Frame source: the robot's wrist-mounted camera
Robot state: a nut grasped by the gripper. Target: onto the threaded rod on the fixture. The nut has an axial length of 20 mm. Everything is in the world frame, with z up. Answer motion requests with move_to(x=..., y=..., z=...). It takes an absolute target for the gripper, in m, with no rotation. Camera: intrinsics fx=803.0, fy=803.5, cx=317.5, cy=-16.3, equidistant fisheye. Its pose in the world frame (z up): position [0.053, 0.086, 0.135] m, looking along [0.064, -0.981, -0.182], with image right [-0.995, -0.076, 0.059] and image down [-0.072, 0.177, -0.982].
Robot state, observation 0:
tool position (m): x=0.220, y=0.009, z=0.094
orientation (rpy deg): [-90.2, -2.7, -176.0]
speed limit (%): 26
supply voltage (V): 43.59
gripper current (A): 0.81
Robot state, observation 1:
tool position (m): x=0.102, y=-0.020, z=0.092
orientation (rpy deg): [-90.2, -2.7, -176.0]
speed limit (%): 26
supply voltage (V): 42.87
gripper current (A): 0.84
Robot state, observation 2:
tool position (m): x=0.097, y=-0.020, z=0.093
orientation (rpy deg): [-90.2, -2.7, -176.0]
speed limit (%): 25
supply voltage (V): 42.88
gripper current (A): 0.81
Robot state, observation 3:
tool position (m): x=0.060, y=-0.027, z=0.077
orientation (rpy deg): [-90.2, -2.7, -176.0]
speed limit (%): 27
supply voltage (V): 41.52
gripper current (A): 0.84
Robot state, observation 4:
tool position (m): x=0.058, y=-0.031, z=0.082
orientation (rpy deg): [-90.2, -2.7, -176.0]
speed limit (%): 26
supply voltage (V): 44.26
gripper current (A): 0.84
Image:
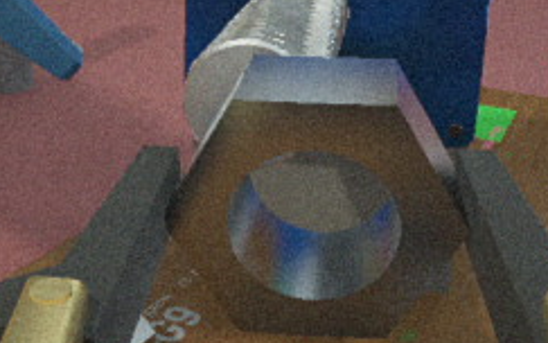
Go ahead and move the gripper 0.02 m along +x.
move_to(x=0.078, y=-0.031, z=0.082)
